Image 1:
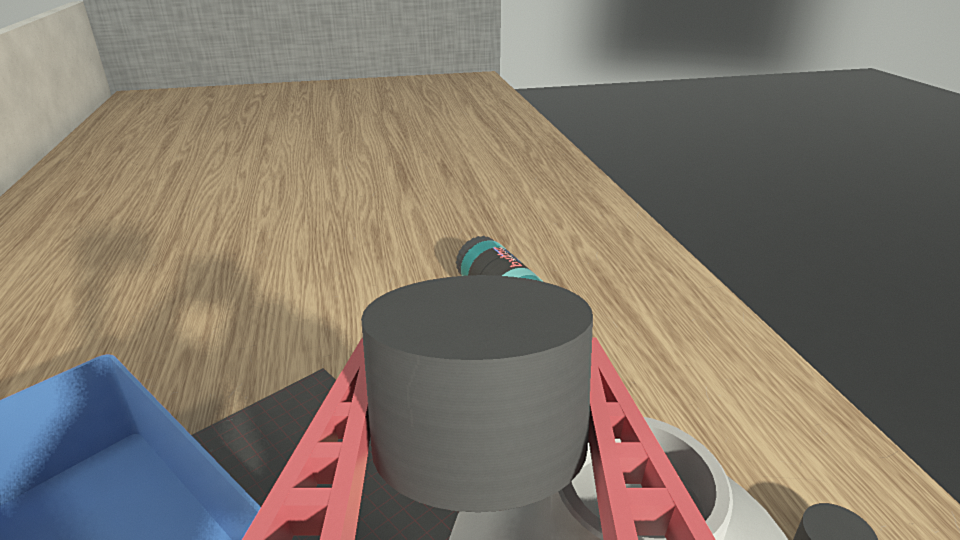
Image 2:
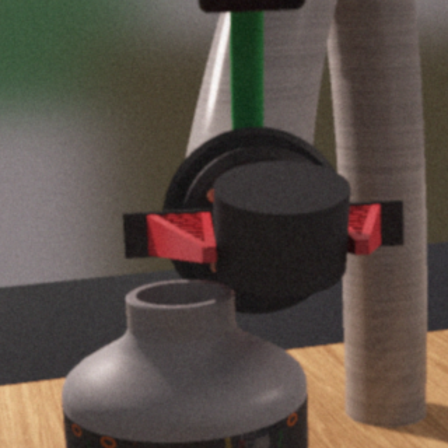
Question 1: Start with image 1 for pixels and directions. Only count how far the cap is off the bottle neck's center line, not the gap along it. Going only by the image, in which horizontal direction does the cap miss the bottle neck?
Leftward
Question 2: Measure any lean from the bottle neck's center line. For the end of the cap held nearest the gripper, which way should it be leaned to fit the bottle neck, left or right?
right
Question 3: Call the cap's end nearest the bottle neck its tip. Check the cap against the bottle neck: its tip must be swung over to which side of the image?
Left
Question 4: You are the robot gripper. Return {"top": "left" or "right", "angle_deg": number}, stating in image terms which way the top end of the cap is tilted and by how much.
{"top": "left", "angle_deg": 4}
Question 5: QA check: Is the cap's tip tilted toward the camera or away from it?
The tip is tilted 13° toward the camera.
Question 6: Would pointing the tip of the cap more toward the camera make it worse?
Yes
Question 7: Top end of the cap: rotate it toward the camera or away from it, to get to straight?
Toward
